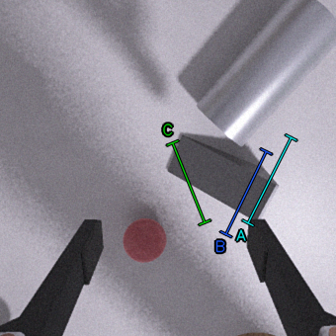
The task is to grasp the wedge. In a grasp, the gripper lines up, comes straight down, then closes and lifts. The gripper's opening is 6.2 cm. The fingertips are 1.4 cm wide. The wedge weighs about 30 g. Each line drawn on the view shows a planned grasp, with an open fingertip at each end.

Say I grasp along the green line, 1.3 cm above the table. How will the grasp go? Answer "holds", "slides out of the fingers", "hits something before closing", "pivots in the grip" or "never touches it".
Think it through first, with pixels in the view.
Open fingertips: (172, 143) and (204, 222)
Way in: clear.
The fingers overlap it by 0.3 cm from their tips.
They meet a corner or a slope.
That's too steep for friction to hold.
Answer: slides out of the fingers
